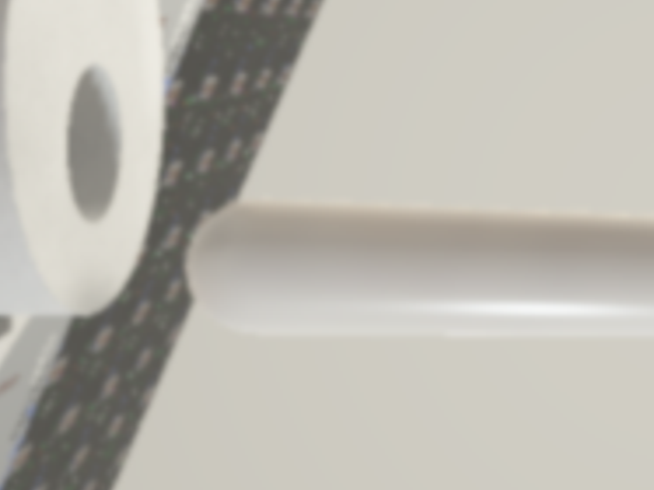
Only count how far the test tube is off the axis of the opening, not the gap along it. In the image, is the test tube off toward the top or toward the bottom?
Bottom

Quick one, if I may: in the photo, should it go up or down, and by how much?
Up, 18 mm

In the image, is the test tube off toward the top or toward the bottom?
Bottom

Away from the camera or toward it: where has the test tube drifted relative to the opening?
Away from it
